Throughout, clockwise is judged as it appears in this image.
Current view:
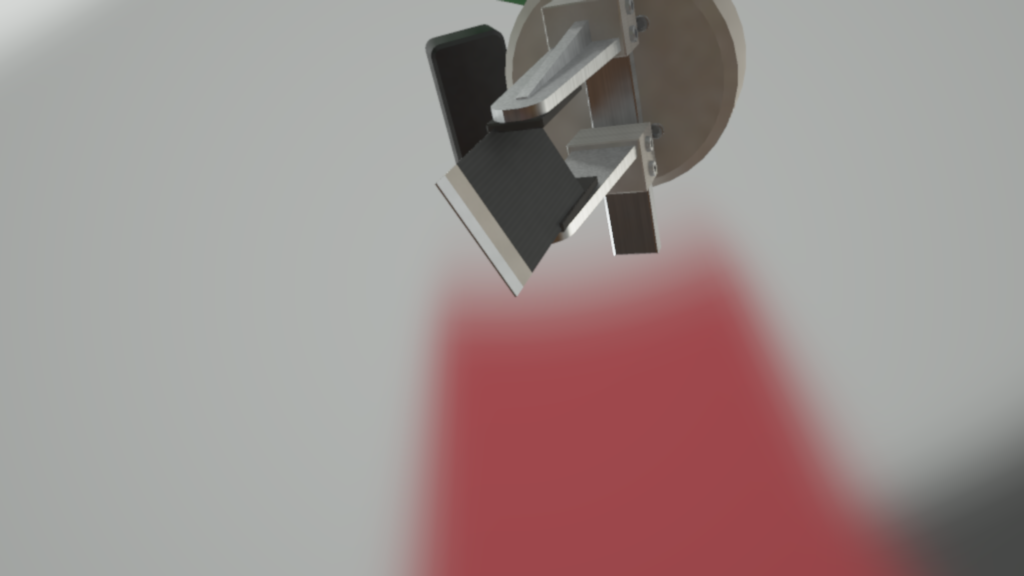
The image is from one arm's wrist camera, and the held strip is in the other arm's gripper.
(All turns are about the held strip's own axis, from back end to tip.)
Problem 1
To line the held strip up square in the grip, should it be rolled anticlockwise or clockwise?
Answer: clockwise
